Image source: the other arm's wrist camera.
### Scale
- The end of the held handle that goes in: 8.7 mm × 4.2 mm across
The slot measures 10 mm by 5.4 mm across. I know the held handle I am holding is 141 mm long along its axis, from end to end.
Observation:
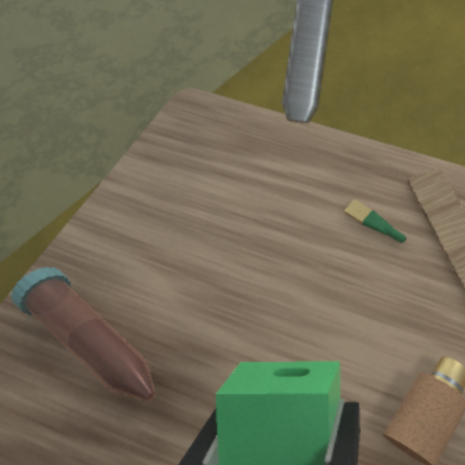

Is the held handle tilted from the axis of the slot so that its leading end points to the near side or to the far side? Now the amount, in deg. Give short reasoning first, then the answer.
If it were straight, the held handle would be seen about 90° from end-on
It's seen about 104° from end-on
Its tail end leans 104 - 90 = 14° to the far side, so its leading end points to the near side
Final answer: 14 degrees to the near side
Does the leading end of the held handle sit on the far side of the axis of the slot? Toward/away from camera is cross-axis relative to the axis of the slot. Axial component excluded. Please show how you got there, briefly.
Leading end at (298, 121), slot at (291, 372)
Gap along the axis ≈ 68.9 mm
Pushed straight in, it lands at (304, 391)
Its miss has a component of 20.8 px to the near side
Scale that way ≈ 1.67 px/mm
Offset = 20.8 / 1.67 = 12.5 mm
Final answer: No
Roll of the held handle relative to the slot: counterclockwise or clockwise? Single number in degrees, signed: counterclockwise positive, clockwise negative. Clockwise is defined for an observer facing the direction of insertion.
+5
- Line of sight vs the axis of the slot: 66 degrees
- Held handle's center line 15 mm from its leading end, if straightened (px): (296, 57)
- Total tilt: 17 degrees
